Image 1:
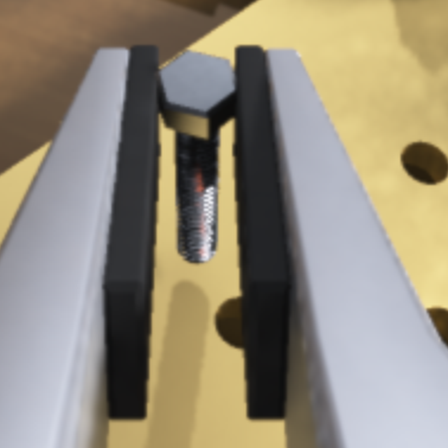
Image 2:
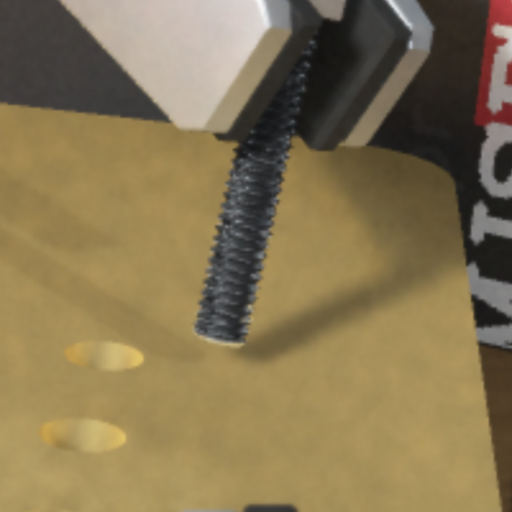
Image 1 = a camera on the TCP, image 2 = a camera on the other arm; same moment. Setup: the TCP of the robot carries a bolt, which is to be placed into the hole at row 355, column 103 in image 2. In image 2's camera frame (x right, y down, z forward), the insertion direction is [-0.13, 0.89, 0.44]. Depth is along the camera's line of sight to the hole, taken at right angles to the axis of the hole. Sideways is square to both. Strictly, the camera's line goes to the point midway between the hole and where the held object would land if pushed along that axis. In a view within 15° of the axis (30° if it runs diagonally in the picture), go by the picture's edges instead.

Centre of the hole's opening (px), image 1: (242, 323)
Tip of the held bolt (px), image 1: (197, 247)
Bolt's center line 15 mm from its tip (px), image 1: (197, 160)
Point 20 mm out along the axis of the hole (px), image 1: (293, 216)
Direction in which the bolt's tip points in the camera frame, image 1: [0.00, 0.60, 0.80]
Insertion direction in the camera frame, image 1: [-0.18, 0.59, 0.79]
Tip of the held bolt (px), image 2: (218, 338)
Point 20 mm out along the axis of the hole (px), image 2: (121, 74)
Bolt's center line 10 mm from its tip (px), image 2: (251, 199)
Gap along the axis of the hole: 0.26 cm
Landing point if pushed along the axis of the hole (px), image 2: (215, 372)
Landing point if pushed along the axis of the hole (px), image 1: (192, 260)

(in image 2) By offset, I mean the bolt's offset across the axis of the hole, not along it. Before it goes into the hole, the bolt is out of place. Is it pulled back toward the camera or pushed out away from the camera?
Pulled back

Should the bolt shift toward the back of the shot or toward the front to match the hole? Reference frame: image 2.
Toward the back

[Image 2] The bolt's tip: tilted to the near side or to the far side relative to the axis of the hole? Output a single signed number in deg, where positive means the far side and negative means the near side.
-6.7

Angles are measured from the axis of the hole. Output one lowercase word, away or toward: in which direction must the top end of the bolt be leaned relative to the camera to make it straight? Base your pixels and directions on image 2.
toward

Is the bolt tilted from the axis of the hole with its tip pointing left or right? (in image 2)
Left

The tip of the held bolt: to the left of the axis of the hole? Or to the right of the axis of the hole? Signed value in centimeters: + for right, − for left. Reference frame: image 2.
+0.79

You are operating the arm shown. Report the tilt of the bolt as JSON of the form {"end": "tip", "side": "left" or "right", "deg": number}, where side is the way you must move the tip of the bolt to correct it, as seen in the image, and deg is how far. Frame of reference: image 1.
{"end": "tip", "side": "left", "deg": 9.9}

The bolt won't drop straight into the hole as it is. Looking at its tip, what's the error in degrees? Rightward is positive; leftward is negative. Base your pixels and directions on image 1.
+9.9°

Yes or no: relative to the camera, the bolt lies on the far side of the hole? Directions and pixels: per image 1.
Yes

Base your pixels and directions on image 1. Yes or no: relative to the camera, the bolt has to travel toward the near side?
Yes
